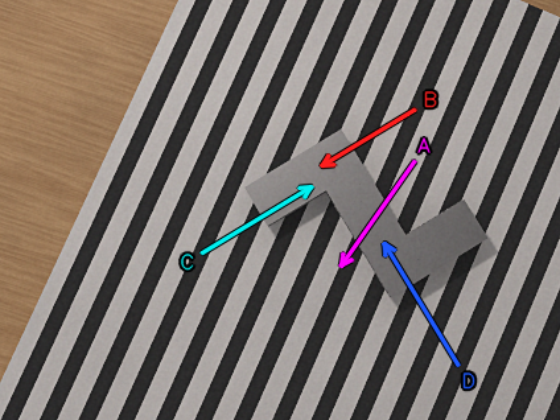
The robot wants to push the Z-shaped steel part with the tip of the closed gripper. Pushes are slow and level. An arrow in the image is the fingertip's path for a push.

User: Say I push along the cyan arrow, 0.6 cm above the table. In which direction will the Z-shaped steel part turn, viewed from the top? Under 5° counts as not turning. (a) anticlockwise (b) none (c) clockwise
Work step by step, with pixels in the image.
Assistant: The push goes from (202, 252) to (311, 187).
In the image, it goes mostly right.
The center of mass is at (365, 213).
The push's line passes above the center of mass.
Pushing right, above the center of mass, turns it clockwise.
Answer: c
